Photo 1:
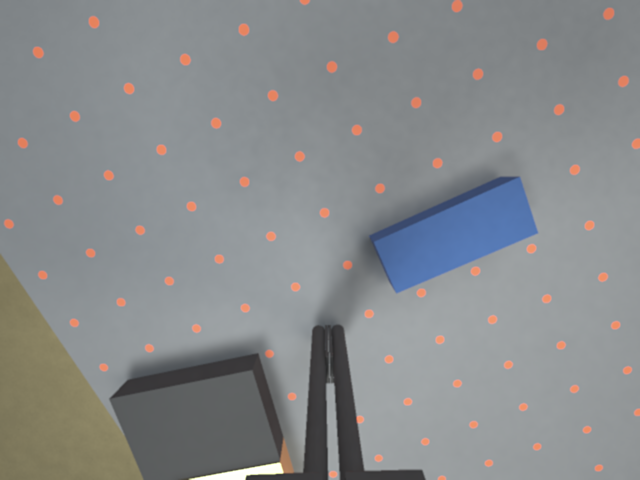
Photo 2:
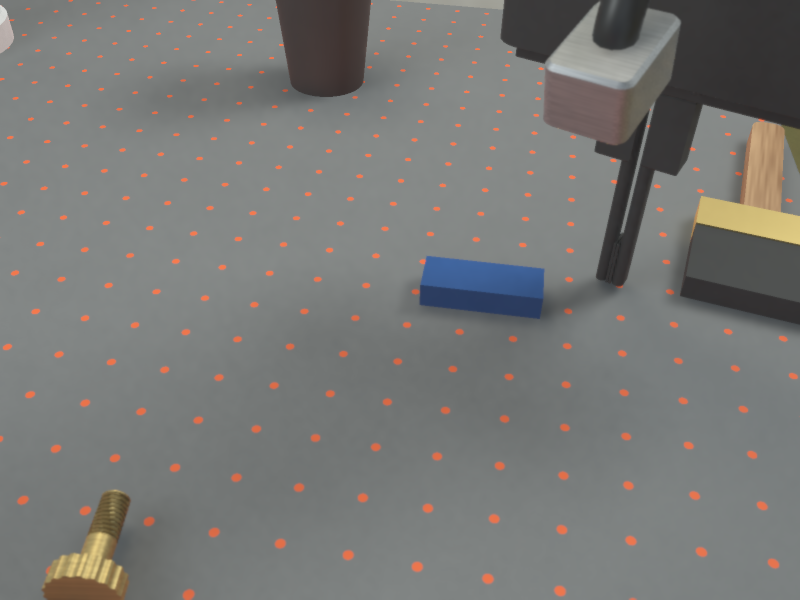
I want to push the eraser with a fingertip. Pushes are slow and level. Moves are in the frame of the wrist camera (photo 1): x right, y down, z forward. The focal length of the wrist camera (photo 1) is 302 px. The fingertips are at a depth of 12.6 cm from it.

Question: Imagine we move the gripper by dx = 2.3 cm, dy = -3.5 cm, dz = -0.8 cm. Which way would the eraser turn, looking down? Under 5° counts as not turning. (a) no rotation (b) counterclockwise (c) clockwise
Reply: c

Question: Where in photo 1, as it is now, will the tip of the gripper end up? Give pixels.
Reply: (386, 253)
